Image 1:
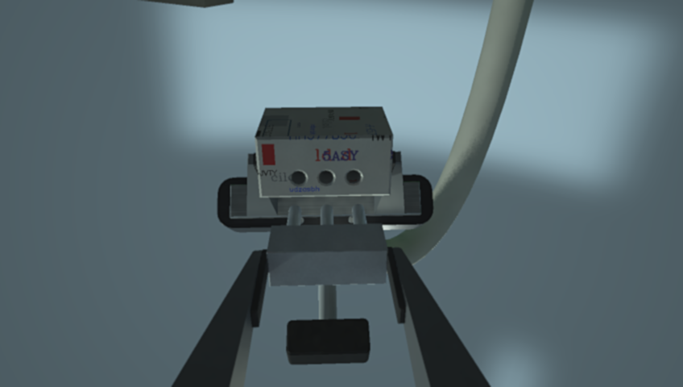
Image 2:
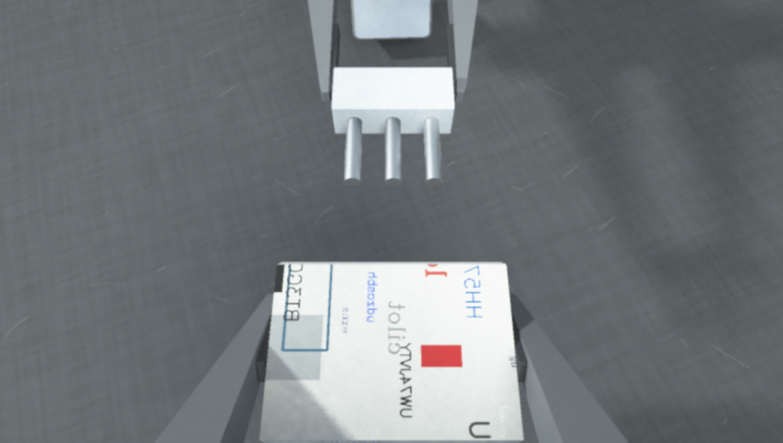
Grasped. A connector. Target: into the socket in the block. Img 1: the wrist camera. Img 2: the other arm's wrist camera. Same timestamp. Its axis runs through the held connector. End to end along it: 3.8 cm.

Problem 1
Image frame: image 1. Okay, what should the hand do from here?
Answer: It's lined up and straight, so slide it straight in.
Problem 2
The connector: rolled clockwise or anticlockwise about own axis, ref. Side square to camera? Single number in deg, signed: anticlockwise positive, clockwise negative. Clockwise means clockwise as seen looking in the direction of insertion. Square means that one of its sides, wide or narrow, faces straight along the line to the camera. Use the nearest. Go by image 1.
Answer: 0
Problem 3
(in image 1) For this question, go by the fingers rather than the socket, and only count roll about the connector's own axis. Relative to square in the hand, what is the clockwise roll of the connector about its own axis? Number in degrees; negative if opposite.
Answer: 0
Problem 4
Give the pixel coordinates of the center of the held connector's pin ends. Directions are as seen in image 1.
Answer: (326, 209)
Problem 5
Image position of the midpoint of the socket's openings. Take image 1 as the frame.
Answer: (326, 177)
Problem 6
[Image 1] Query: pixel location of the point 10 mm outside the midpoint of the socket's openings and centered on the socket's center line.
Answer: (326, 188)
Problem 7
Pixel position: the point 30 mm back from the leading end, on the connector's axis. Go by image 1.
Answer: (327, 254)
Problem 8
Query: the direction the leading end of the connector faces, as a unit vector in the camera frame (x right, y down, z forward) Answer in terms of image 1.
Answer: [-0.04, -0.45, 0.89]
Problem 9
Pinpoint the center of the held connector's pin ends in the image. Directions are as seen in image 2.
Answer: (393, 182)
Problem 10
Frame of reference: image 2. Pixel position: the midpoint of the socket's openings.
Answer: (393, 274)
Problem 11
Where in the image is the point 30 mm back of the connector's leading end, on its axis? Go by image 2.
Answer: (393, 100)
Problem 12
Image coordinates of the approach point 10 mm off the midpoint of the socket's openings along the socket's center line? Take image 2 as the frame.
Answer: (393, 240)
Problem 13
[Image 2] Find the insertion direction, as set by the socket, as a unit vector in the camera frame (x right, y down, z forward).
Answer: [0.00, 0.89, -0.45]
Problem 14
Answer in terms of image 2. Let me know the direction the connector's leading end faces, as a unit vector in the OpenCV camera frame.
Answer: [0.00, 0.89, -0.45]
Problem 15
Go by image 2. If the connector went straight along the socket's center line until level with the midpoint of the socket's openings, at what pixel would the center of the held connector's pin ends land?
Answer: (393, 274)
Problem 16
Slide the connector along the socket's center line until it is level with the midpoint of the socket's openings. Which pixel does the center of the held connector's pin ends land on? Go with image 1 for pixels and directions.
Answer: (326, 177)
